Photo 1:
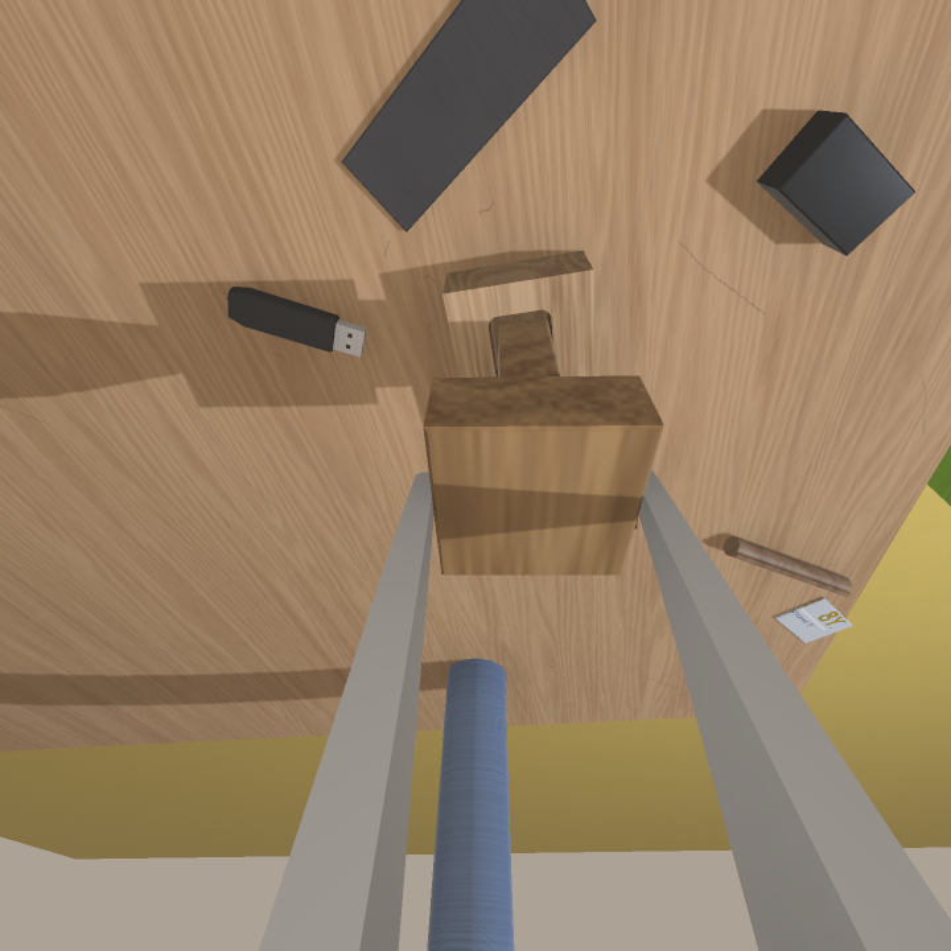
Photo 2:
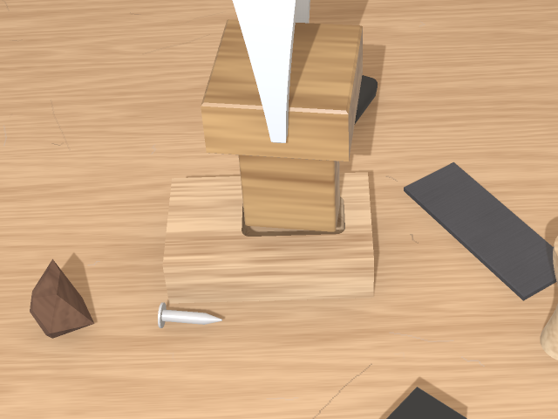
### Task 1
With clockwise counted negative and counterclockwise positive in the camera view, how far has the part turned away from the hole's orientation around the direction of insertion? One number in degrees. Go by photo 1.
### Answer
-8°

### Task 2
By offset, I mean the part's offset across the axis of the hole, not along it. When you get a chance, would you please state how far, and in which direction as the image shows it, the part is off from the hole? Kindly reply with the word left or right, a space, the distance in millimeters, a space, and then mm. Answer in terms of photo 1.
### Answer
left 1.2 mm

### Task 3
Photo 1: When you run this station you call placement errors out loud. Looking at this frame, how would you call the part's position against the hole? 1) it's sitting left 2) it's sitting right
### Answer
1
